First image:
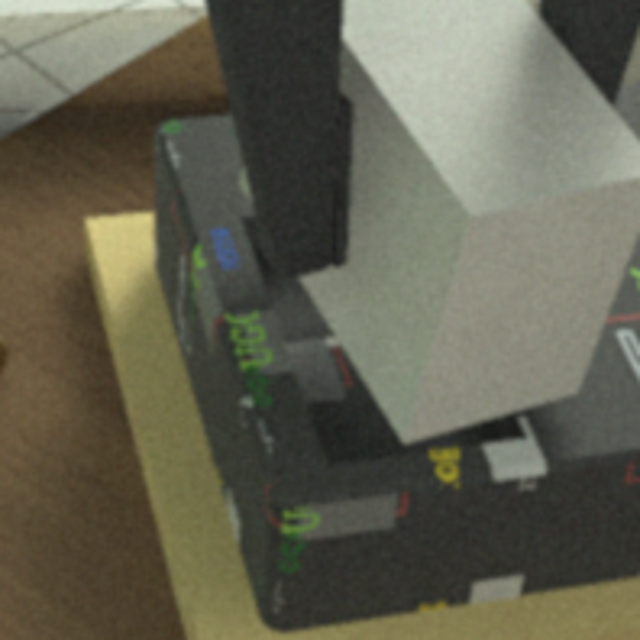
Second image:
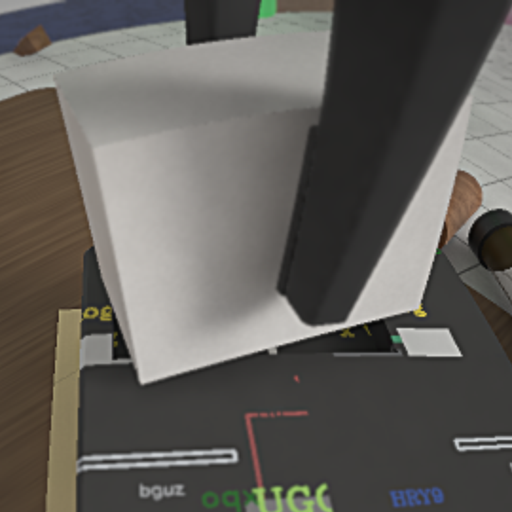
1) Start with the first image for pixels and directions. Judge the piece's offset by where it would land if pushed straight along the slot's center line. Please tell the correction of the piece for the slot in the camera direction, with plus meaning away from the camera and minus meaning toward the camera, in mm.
-1.6 mm
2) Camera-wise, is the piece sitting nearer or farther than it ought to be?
farther
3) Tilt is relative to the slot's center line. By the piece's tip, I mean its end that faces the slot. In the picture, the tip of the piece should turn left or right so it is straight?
right
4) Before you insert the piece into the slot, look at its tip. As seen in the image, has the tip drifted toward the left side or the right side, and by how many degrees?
The left side, 5.1 degrees
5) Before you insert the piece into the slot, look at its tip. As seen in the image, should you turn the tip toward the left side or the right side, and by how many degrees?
The right side, 5.1 degrees
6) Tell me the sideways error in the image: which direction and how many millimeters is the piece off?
Right, 2.8 mm
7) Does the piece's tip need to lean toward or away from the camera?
It needs to lean toward the camera.
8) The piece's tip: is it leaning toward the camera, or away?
away
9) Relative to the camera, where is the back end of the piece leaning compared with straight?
Toward the camera
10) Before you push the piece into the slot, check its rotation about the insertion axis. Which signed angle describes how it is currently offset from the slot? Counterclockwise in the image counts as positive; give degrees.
+12.6°
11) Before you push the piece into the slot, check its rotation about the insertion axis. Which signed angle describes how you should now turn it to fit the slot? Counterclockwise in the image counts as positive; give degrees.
-12.6°
